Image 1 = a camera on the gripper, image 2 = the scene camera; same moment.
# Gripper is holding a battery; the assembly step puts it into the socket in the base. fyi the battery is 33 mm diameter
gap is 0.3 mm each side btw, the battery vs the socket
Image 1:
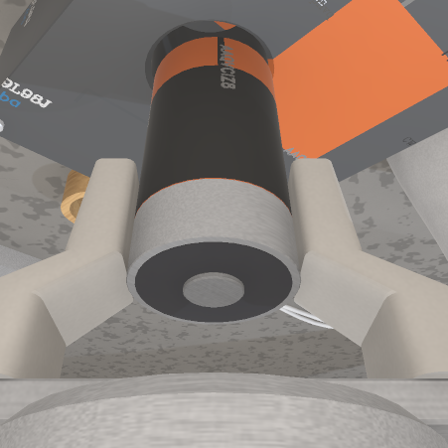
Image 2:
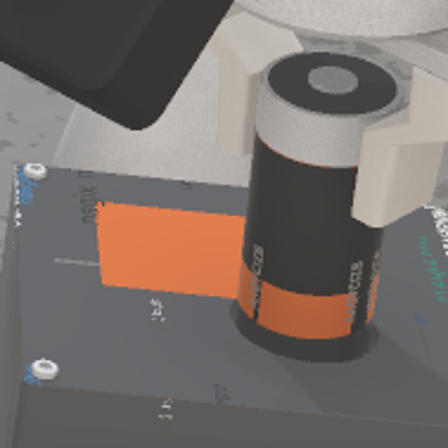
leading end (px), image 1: [213, 87]
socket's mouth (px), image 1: [209, 73]
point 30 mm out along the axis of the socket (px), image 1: [209, 156]
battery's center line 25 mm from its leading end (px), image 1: [213, 151]
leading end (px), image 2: [305, 301]
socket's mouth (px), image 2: [304, 323]
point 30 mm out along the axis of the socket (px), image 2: [325, 215]
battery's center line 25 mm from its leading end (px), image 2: [316, 214]
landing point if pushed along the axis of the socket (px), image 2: [301, 321]
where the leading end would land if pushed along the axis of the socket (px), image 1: [213, 74]
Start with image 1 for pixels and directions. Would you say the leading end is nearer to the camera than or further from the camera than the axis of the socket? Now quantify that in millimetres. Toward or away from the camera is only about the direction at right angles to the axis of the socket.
0.2 mm further
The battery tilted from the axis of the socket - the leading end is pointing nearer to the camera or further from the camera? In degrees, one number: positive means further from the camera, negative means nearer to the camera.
+6
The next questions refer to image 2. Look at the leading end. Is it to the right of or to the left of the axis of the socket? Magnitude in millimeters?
0.8 mm left
